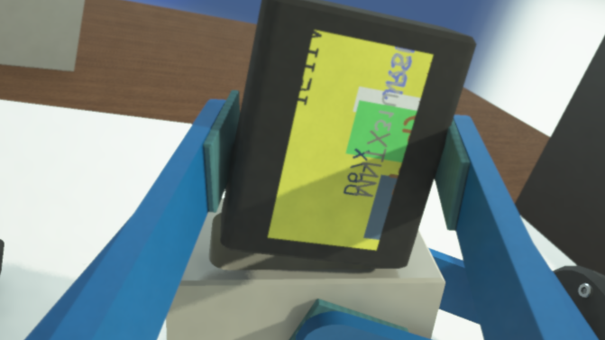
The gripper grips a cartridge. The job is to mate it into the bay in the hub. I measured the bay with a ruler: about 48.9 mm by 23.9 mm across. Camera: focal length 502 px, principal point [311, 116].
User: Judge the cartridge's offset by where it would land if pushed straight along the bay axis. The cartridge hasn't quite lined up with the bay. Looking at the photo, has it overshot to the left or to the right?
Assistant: It has overshot to the right.
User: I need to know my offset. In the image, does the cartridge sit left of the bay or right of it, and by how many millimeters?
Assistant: Right of it, 1.4 mm
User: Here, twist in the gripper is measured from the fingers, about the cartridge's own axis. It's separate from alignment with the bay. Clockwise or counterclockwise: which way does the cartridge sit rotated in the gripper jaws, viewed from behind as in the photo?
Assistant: Counterclockwise
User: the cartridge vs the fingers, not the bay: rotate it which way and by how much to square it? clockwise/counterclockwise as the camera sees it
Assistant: clockwise, 13°
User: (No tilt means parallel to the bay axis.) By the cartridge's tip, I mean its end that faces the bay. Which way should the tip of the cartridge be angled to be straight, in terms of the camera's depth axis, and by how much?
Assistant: Away from the camera, 8°
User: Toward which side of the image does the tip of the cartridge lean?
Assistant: Left
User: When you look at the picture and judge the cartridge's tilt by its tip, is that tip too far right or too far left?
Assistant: The tip is too far left.
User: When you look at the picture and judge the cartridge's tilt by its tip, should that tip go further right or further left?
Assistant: The tip should go further right.
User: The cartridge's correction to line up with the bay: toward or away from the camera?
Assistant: Away
